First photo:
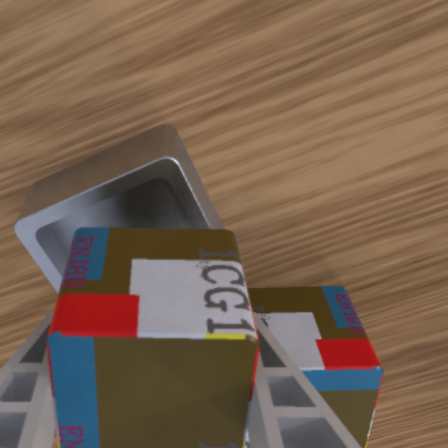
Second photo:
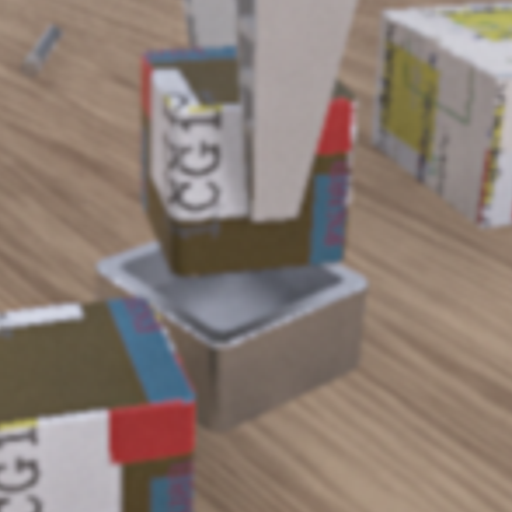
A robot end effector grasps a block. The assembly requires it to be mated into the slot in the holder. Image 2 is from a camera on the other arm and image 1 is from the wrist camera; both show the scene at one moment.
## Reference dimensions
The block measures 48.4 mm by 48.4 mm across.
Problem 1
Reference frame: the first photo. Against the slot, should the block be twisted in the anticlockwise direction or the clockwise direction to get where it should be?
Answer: anticlockwise

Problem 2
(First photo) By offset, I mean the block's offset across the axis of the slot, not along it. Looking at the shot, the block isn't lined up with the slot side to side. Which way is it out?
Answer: Right

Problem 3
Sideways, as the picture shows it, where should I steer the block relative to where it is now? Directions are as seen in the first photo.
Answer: Further left
